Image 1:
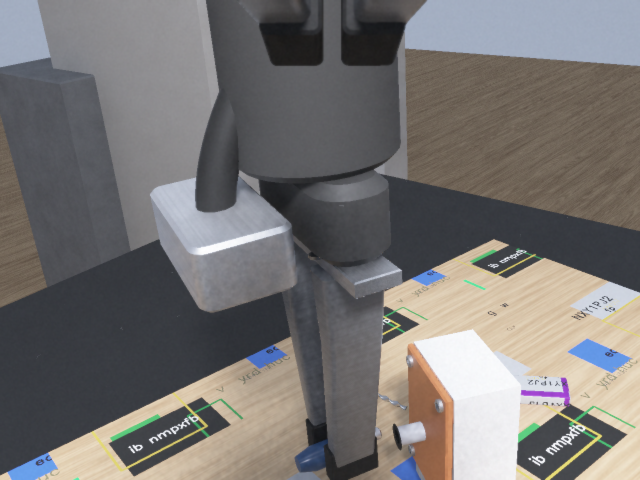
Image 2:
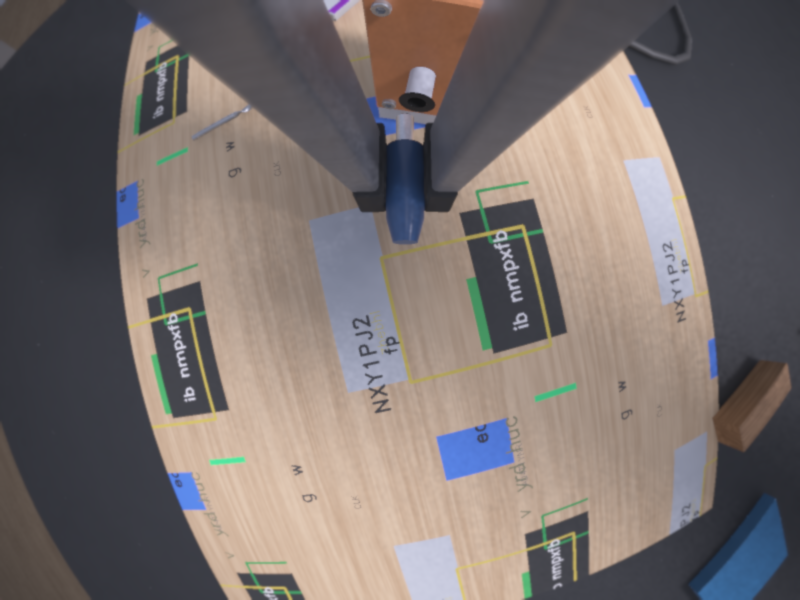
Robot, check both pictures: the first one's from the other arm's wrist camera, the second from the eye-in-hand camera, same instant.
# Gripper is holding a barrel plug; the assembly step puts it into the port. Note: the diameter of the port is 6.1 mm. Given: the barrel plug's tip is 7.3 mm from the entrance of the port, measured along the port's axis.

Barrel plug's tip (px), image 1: (379, 432)
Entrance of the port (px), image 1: (397, 436)
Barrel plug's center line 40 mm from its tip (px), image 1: (298, 464)
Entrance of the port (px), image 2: (416, 102)
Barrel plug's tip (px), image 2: (404, 115)
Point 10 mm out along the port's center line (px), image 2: (411, 128)
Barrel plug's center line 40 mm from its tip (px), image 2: (405, 241)
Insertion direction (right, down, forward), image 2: [0.18, -0.98, 0.02]
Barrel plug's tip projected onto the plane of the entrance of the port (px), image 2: (408, 97)
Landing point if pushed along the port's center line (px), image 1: (395, 428)
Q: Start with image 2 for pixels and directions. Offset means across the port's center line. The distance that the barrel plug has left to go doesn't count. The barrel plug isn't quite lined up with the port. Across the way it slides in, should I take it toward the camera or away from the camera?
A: away
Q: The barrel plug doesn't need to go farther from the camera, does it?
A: Yes, it does.
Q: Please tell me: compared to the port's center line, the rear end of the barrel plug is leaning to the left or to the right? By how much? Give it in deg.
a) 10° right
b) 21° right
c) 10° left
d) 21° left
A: a
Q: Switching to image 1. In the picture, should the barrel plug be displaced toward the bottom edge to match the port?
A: Yes
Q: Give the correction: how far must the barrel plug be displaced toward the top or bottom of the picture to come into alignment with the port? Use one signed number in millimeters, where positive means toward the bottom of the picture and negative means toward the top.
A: +3.6 mm
